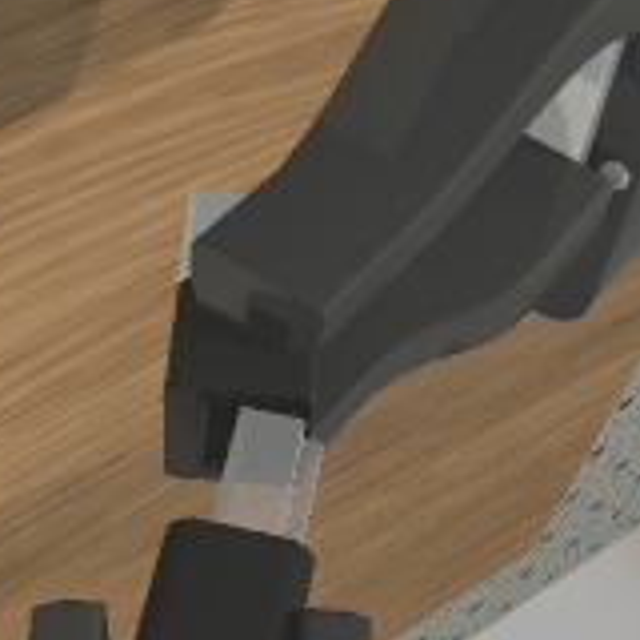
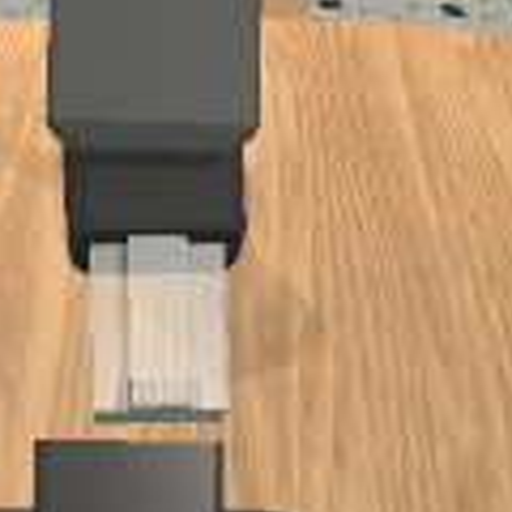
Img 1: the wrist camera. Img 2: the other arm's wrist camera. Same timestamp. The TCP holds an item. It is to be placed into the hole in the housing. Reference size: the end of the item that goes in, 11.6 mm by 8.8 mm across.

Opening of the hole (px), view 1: (235, 440)
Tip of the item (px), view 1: (270, 444)
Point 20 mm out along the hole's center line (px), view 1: (220, 600)
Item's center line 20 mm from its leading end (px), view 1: (228, 608)
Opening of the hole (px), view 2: (129, 441)
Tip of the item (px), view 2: (160, 416)
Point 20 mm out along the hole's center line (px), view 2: (131, 223)
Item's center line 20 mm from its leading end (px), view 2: (154, 201)
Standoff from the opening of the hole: 2 mm
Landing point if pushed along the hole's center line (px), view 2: (160, 441)
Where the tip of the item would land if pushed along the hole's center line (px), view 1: (271, 428)

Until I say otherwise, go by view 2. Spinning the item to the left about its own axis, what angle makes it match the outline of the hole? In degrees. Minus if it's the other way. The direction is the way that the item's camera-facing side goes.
0

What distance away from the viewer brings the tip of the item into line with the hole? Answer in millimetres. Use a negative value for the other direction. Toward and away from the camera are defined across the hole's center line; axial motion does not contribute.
4

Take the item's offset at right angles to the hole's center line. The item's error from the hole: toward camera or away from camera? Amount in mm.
Toward camera, 4 mm.

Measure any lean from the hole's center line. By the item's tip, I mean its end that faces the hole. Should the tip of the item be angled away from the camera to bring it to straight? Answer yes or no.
yes
